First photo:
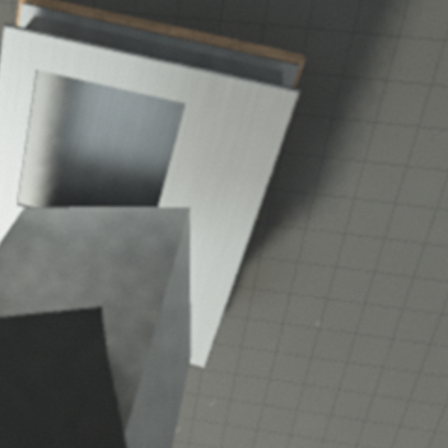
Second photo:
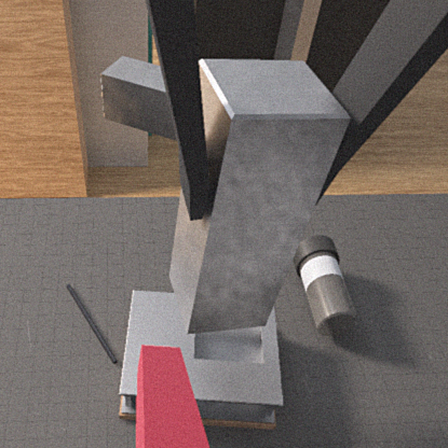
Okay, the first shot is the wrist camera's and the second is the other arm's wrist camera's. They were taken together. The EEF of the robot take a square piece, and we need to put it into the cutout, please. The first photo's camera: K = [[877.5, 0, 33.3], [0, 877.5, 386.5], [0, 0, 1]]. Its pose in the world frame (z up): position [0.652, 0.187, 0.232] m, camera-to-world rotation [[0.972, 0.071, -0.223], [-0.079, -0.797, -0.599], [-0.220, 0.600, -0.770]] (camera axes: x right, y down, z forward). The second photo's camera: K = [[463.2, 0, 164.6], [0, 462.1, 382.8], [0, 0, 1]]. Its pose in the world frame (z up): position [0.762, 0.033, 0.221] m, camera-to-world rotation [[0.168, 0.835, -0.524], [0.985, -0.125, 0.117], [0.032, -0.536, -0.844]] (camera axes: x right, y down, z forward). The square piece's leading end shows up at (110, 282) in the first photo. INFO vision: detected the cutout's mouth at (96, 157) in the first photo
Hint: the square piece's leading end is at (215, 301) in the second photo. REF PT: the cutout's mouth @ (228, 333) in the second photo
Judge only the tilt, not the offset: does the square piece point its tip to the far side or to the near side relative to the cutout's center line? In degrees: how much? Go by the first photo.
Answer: Far side, 3 deg

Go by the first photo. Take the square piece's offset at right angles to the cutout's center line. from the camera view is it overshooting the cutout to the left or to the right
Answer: to the right

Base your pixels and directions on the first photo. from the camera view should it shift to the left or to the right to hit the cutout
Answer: to the left

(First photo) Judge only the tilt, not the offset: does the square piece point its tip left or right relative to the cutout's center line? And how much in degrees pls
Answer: Right, 3 deg

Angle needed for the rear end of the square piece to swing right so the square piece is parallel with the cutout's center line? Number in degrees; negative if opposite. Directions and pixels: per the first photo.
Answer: 3

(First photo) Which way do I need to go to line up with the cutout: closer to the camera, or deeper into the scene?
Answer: Closer to the camera.

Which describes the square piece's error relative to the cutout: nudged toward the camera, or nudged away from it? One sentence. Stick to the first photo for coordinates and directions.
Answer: It's nudged away from the camera.

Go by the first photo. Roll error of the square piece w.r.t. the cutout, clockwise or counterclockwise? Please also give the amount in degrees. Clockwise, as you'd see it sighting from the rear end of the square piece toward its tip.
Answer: Counterclockwise, 15 deg
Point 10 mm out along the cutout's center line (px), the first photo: (89, 174)
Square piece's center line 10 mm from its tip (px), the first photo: (101, 302)
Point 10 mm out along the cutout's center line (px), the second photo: (231, 321)
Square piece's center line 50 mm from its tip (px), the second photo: (240, 207)
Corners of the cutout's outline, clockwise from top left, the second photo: (195, 306), (260, 310), (263, 363), (193, 358)
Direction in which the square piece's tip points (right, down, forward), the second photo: [-0.10, 0.57, 0.82]
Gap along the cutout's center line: 37 mm
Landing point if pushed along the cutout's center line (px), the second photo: (206, 349)
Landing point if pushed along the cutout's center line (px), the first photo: (131, 209)
